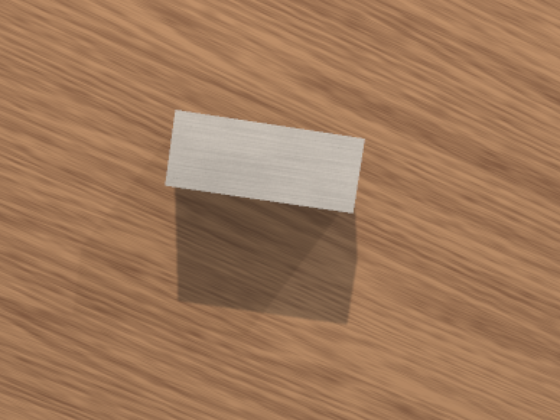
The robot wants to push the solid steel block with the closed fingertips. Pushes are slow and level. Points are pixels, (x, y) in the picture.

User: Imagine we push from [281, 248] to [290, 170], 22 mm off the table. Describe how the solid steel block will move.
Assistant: It slides, and turns counterclockwise by about 20° (seen from above).

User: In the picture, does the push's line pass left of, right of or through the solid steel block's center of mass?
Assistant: Right of it

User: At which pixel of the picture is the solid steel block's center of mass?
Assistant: [264, 163]

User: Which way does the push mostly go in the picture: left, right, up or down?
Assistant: up
